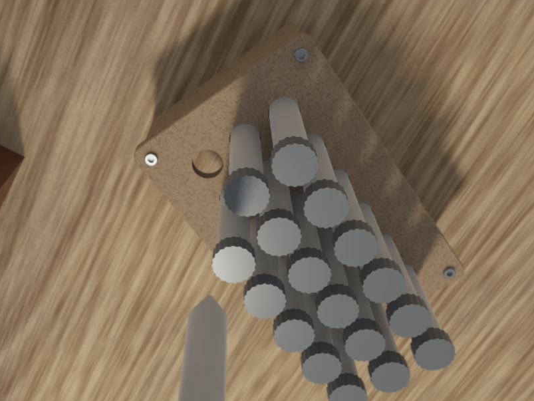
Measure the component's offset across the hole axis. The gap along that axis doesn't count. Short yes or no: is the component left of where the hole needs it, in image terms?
No

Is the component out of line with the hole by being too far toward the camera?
No

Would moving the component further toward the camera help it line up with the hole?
Yes

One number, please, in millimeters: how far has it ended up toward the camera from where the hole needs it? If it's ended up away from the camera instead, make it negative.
-12.4 mm
